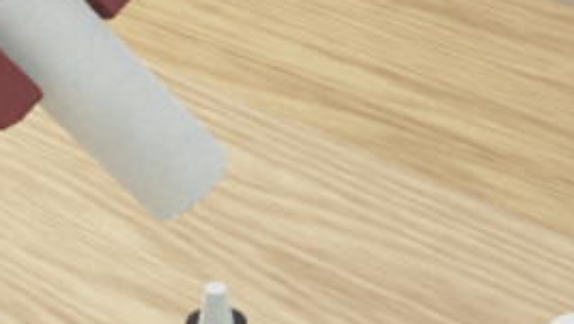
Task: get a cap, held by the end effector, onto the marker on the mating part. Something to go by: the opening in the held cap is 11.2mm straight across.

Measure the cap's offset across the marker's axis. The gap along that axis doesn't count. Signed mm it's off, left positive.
3 mm

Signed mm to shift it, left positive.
-3 mm

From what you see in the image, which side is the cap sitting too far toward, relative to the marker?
The left

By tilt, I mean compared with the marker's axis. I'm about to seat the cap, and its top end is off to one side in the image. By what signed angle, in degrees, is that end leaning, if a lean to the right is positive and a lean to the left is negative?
-39°

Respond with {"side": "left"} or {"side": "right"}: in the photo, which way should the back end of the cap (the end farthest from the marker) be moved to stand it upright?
{"side": "right"}
